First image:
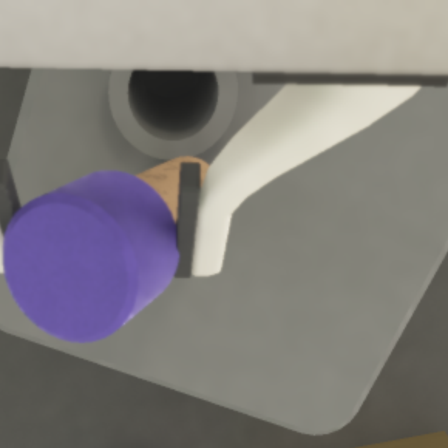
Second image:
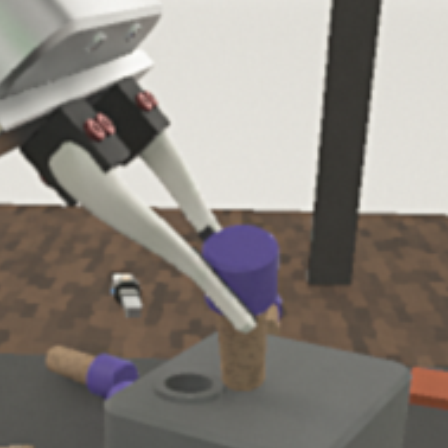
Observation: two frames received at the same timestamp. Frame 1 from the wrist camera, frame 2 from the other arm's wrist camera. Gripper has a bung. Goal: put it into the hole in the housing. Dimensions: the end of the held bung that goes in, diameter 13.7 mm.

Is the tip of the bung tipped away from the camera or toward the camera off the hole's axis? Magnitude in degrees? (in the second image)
Away, 21°
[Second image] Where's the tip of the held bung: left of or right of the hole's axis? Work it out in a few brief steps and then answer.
Tip at (243, 376), hole at (188, 383)
Gap along the axis ≈ 2.5 mm
Pushed straight in, it lands at (243, 384)
Its miss has a component of 54.3 px right
Scale that way ≈ 3.44 px/mm
Offset = 54.3 / 3.44 = 15.8 mm
Answer: Right
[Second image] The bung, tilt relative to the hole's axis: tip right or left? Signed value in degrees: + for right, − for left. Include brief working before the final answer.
Tip at (243, 376)
30 mm back along its center line: (241, 294)
If it were straight, that would be at (249, 274)
The difference has a component of 7.9 px left
At about 3.72 px/mm, that's 7.9 / 3.72 = 2.1 mm
Its rear end leans asin(2.1 / 30) = 4° that way, so its tip points right
Answer: 4
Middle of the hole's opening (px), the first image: (173, 93)
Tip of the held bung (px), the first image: (187, 195)
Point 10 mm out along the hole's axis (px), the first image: (174, 103)
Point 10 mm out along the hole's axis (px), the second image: (189, 350)
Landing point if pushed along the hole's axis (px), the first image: (187, 191)
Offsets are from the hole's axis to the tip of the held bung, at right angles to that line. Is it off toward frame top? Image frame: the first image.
No
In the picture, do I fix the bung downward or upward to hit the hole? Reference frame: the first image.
Fix it upward in the picture.
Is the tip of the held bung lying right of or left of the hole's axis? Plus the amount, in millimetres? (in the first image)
Right, 2.6 mm
